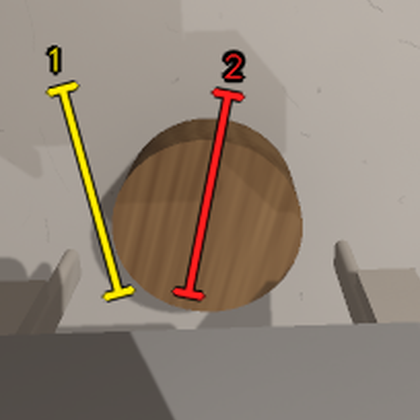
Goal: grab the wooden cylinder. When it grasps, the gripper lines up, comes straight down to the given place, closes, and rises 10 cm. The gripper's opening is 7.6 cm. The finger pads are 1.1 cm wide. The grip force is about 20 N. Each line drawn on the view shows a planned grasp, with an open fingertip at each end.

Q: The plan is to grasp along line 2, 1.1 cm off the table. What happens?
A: It's held firmly, and lifts cleanly.
